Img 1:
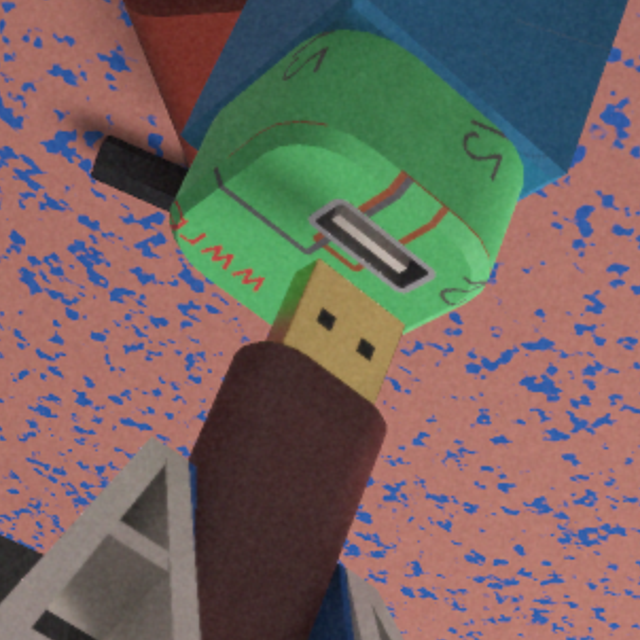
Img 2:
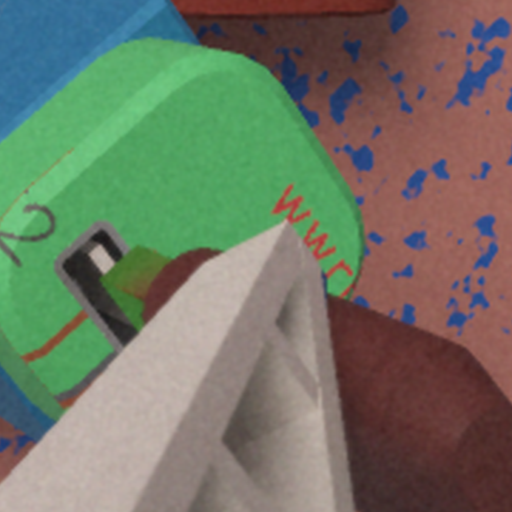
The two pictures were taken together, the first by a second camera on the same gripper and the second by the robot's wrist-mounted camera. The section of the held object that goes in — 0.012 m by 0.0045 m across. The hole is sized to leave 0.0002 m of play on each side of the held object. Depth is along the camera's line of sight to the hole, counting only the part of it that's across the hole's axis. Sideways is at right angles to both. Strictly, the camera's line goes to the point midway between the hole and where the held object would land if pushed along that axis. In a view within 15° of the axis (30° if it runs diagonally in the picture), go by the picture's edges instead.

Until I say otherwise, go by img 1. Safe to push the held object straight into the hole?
Yes. It's lined up and straight, so slide it straight in.
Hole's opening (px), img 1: (372, 246)
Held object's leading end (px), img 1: (350, 298)
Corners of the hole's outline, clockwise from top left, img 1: (313, 220), (341, 202), (430, 273), (401, 289)
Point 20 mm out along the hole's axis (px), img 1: (309, 400)
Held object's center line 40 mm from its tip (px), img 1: (212, 633)
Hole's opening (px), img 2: (121, 299)
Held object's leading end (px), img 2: (157, 313)
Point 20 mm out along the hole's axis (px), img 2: (229, 350)
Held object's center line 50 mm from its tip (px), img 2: (503, 479)
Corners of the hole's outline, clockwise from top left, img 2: (59, 264), (102, 226), (181, 332), (140, 369)
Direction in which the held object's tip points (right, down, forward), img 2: [-0.49, -0.26, 0.83]
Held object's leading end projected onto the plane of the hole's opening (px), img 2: (123, 297)
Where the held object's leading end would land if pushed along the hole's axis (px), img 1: (371, 247)
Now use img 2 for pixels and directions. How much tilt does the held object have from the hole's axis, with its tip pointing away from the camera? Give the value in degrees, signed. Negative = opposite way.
0.0
